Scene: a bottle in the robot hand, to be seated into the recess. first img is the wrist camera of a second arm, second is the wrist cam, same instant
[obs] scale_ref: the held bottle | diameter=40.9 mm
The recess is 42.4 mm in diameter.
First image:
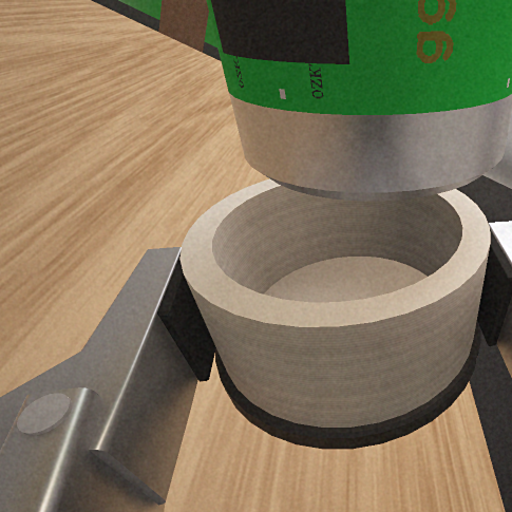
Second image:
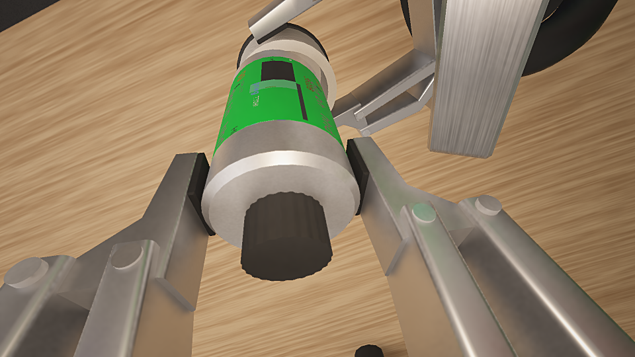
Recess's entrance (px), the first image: (341, 222)
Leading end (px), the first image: (376, 153)
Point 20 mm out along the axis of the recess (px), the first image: (327, 98)
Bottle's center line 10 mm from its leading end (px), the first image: (374, 86)
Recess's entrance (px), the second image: (288, 95)
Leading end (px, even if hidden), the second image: (277, 95)
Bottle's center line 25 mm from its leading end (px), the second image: (279, 123)
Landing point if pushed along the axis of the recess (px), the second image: (276, 85)
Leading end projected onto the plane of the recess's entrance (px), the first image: (378, 212)

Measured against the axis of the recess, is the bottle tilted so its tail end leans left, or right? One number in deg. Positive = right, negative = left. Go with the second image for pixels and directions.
-1

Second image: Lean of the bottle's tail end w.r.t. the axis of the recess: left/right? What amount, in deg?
1° left

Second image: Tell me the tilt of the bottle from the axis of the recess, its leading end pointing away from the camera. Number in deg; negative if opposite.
0

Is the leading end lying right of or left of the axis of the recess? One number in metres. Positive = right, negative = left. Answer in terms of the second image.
-0.0052

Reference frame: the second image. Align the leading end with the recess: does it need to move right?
Yes

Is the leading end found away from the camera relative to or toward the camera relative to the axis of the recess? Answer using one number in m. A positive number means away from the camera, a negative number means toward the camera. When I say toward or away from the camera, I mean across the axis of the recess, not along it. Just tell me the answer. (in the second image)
-0.0055

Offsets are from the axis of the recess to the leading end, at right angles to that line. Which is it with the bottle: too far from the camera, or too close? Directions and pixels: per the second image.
Too close to the camera, 5.5 mm.
